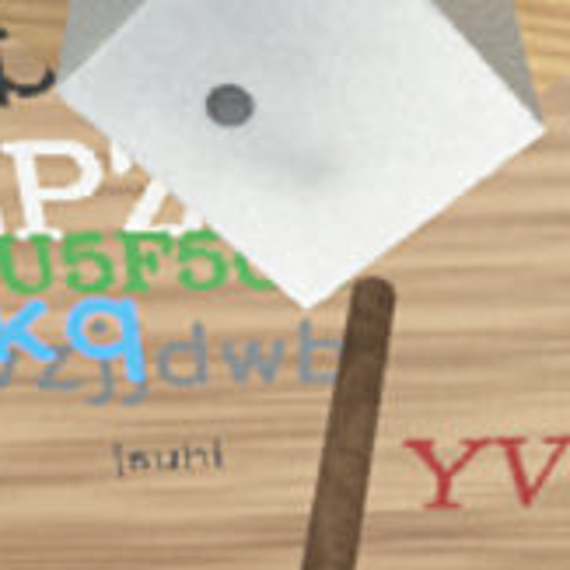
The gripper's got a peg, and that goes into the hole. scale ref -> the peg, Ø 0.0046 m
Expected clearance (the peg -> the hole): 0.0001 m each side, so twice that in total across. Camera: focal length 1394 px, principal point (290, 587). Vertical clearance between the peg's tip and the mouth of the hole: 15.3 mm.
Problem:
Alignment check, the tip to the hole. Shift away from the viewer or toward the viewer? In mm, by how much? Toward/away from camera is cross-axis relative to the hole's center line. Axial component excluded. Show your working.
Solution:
Tip at (373, 294), hole at (229, 108)
Gap along the axis ≈ 15.3 mm
Pushed straight in, it lands at (365, 206)
Its miss has a component of 104.4 px away from the viewer
Scale that way ≈ 8.47 px/mm
Offset = 104.4 / 8.47 = 12.3 mm
Answer: toward, 12.3 mm

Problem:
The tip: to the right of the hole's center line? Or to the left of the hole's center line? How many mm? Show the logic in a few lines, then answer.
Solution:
Tip at (373, 294), hole at (229, 108)
Gap along the axis ≈ 15.3 mm
Pushed straight in, it lands at (365, 206)
Its miss has a component of 131.8 px to the right
Scale that way ≈ 9.58 px/mm
Offset = 131.8 / 9.58 = 13.8 mm
Answer: right, 13.8 mm

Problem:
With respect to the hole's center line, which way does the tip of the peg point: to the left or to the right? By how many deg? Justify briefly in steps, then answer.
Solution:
Tip at (373, 294)
30 mm back along its center line: (337, 515)
If it were straight, that would be at (394, 510)
The difference has a component of 56.9 px to the left
At about 11.53 px/mm, that's 56.9 / 11.53 = 4.9 mm
Its tail end leans asin(4.9 / 30) = 9° that way, so its tip points to the right
Answer: right, 9°

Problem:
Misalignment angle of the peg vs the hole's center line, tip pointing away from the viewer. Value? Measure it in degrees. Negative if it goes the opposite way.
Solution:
-1

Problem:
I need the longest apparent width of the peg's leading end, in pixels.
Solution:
45 px

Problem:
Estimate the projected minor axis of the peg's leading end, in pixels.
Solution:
36 px

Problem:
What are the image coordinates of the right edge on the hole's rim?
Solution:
(253, 107)

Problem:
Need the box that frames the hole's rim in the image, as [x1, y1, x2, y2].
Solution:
[205, 86, 253, 130]

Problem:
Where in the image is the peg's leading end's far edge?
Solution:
(373, 312)

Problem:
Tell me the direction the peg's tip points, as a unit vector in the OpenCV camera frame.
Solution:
[0.14, -0.77, 0.62]

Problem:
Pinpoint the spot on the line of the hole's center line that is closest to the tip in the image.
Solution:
(228, 195)
